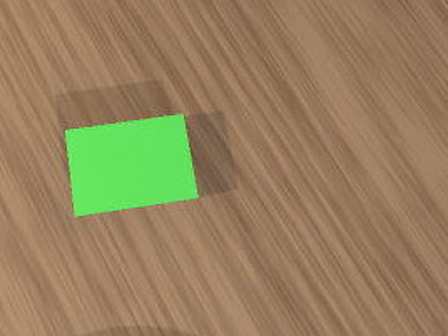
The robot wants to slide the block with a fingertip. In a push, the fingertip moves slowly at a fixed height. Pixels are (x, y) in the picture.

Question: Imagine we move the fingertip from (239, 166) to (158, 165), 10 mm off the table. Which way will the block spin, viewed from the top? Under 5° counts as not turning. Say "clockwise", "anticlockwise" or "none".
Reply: none
